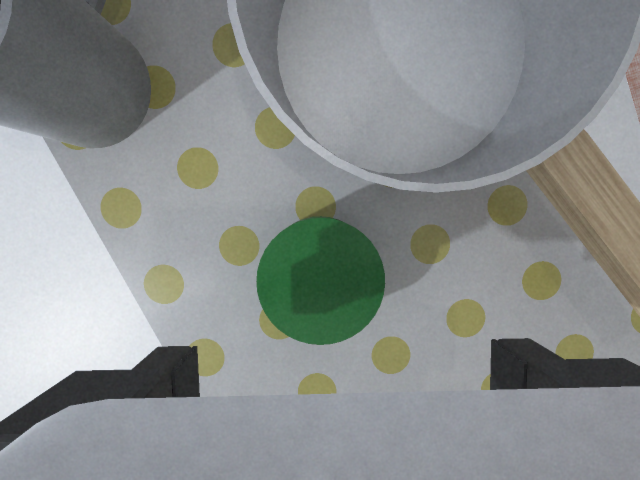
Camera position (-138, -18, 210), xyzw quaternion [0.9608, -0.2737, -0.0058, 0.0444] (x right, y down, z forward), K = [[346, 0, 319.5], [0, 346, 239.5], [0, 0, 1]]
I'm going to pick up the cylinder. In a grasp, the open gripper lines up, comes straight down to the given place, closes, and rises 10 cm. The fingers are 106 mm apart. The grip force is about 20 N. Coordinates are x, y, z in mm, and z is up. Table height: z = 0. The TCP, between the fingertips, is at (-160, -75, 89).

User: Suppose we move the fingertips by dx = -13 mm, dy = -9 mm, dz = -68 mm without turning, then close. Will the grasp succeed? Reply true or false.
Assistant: false
